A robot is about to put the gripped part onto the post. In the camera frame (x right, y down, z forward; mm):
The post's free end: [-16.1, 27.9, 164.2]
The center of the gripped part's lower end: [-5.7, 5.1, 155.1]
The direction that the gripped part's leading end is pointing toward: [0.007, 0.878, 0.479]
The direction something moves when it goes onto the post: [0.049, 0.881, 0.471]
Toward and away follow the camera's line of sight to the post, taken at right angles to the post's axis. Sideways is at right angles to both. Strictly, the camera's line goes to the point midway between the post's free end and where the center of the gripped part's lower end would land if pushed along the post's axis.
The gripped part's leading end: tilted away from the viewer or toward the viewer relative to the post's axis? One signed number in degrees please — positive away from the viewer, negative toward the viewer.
0.8

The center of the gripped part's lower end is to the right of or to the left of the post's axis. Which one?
right

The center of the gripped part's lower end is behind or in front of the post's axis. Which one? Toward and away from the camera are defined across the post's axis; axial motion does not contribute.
behind

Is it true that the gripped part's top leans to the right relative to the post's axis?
yes
